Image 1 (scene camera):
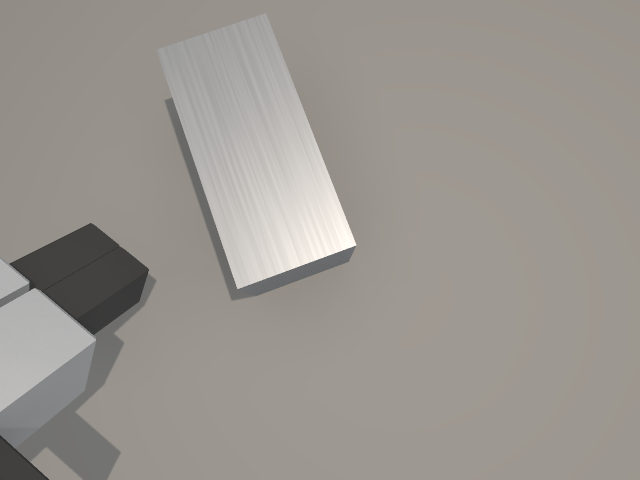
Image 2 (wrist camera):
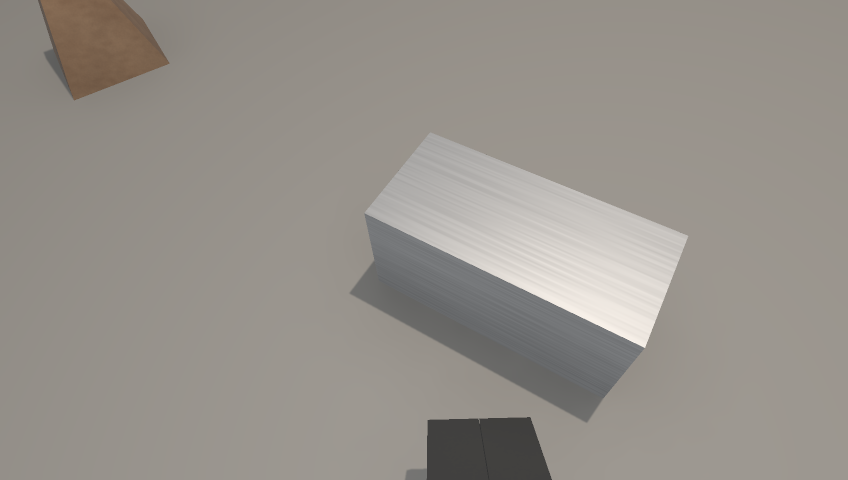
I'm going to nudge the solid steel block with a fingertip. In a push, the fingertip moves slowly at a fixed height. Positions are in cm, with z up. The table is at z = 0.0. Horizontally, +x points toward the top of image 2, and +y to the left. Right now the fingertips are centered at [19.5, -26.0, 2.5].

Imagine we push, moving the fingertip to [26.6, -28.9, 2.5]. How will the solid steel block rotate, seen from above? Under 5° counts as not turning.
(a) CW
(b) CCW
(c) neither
b

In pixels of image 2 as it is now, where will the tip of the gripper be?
[550, 228]

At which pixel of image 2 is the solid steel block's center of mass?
[514, 261]

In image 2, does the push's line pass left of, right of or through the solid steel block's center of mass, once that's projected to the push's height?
Right of it
